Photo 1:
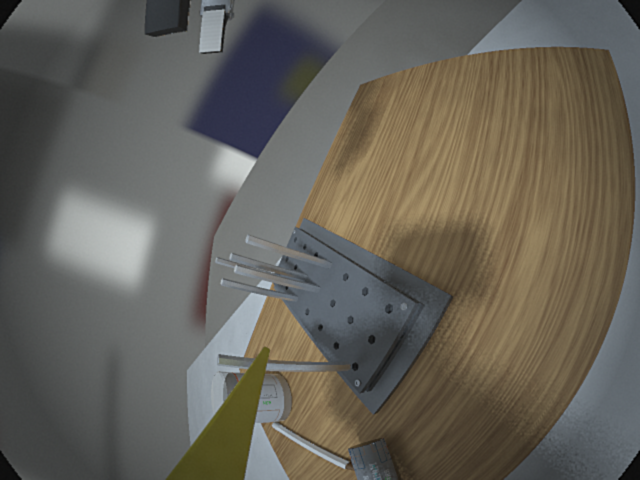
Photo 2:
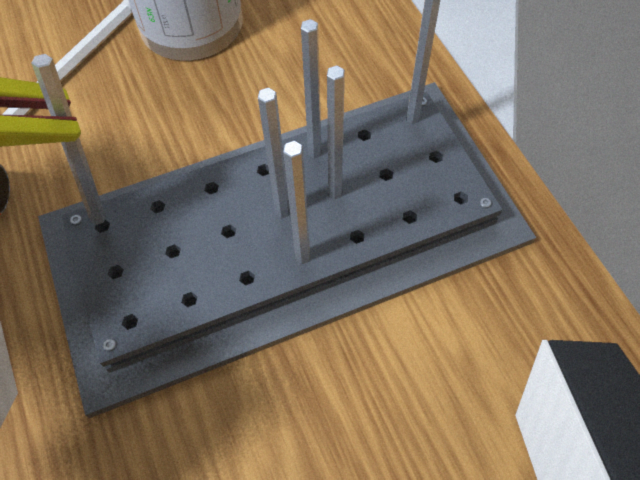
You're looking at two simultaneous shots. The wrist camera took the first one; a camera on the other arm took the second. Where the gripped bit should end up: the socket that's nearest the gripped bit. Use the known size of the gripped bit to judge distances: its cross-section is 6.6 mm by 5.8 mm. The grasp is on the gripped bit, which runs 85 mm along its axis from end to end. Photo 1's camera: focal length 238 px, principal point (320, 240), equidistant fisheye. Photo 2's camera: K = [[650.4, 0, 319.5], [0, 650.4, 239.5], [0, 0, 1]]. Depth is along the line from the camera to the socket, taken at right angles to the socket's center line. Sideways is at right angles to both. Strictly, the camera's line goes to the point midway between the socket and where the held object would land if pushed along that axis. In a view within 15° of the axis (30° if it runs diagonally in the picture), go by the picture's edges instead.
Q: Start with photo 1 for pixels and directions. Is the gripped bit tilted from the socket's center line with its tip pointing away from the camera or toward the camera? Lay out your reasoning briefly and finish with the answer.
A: If it were straight, the gripped bit would be seen about 45° from end-on
It's seen about 53° from end-on
Its tail end leans 53 - 45 = 8° away from the camera, so its tip points toward the camera
Answer: Toward
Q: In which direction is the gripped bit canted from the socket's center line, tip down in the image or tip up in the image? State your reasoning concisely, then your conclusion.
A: Tip at (348, 366)
50 mm back along its center line: (278, 365)
If it were straight, that would be at (283, 368)
The difference has a component of 2.4 px up in the image
At about 1.71 px/mm, that's 2.4 / 1.71 = 1.4 mm
Its tail end leans asin(1.4 / 50) = 2° that way, so its tip points down in the image
Answer: Down
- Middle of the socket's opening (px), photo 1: (355, 366)
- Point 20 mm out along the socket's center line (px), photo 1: (333, 368)
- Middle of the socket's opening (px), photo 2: (102, 226)
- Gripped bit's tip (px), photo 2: (98, 219)
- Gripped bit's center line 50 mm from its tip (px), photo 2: (68, 136)
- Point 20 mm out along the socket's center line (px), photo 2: (86, 201)
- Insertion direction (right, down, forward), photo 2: [0.02, 0.47, 0.88]
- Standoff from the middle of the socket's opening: 6.9 mm
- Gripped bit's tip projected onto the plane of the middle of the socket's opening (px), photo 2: (103, 227)
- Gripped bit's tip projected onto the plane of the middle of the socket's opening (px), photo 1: (355, 365)
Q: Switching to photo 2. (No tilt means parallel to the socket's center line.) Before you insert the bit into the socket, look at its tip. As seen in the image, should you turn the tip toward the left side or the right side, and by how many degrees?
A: The right side, 8 degrees
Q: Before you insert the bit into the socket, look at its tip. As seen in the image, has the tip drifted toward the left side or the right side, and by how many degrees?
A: The left side, 8 degrees
